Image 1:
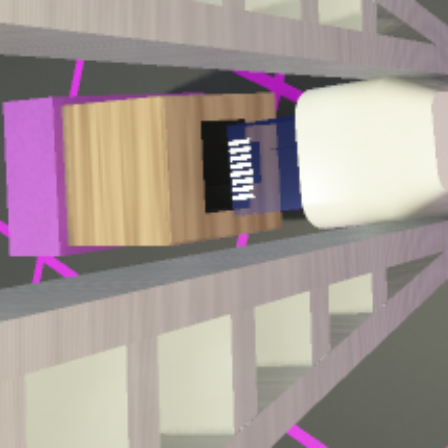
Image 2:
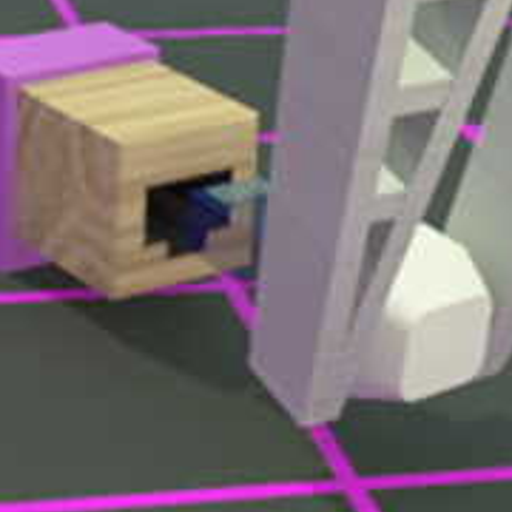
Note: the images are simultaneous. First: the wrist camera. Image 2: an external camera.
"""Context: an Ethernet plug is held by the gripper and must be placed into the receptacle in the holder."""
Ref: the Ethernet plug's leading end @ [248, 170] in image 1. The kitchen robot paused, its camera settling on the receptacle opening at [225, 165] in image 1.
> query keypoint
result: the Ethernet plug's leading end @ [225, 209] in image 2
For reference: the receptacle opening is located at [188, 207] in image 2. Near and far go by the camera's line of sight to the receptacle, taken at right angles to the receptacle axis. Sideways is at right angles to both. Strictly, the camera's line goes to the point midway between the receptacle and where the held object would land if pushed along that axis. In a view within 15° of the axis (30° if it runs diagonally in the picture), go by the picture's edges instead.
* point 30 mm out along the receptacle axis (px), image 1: [389, 157]
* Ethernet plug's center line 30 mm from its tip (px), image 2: [419, 329]
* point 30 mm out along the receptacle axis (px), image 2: [361, 306]
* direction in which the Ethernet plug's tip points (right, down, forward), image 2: [-0.60, -0.30, 0.74]
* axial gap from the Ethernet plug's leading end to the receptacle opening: 7.7 mm
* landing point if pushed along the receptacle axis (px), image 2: [184, 186]
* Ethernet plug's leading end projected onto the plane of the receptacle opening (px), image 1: [209, 171]

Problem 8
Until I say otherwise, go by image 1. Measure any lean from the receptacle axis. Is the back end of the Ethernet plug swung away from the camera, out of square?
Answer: Yes

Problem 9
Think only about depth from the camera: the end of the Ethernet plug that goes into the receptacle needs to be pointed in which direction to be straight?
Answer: Away from the camera

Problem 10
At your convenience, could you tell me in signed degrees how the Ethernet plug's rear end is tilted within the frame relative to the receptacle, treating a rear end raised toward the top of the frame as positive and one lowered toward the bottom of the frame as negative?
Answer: +4°

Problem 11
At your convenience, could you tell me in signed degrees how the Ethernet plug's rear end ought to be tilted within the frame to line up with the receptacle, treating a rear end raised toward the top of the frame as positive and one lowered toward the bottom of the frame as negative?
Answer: -4°

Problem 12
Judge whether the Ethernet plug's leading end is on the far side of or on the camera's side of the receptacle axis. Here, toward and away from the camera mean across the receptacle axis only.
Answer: camera's side

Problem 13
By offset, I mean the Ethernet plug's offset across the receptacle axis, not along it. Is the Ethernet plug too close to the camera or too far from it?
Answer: Too close

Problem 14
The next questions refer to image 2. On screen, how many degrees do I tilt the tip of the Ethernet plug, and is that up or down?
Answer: 2°, down

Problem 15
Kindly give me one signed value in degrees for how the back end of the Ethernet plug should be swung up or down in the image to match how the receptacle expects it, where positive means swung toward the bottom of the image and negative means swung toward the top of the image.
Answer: -2°
